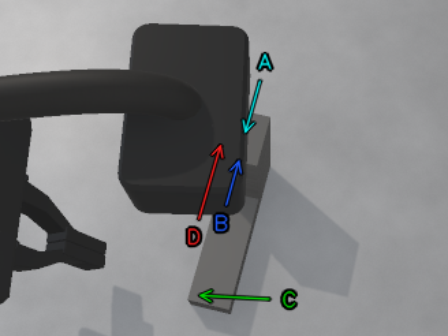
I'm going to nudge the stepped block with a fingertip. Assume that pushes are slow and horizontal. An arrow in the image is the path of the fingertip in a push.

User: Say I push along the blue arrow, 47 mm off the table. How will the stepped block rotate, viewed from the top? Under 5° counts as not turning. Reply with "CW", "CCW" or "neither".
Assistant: neither
